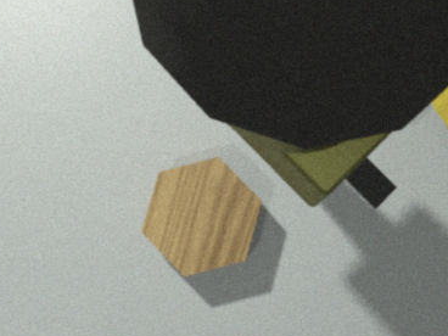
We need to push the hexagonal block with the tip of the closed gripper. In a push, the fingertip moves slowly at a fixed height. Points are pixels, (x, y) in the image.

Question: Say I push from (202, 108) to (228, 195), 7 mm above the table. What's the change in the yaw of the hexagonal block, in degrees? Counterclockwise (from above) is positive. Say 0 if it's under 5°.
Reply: -35
